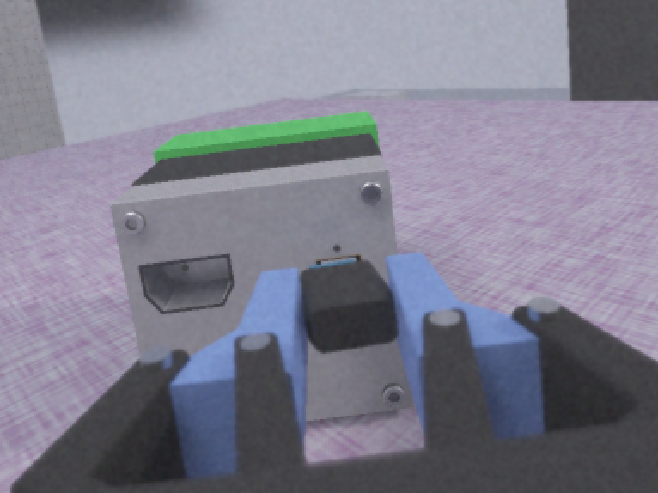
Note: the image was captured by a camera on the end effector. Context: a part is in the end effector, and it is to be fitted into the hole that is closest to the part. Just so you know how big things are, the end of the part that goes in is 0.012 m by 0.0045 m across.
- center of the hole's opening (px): (339, 265)
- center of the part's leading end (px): (333, 270)
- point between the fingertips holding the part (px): (346, 298)
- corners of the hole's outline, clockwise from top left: (315, 260), (360, 254), (362, 271), (318, 276)
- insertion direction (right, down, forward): [-0.03, -0.17, 0.98]
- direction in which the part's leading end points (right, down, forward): [-0.08, 0.03, 1.00]
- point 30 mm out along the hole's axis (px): (345, 323)
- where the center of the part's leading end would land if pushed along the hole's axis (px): (332, 258)
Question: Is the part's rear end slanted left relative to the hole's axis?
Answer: no
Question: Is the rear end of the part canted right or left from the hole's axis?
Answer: right
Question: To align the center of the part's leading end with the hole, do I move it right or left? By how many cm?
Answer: 0.18 cm right
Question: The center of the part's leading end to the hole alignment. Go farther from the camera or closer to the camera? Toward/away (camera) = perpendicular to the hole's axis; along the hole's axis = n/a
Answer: farther
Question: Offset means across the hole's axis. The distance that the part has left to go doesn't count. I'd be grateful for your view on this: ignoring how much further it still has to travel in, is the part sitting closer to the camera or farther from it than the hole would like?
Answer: closer
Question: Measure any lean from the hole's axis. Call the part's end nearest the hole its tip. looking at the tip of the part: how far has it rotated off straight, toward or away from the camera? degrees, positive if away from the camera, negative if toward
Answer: +11°
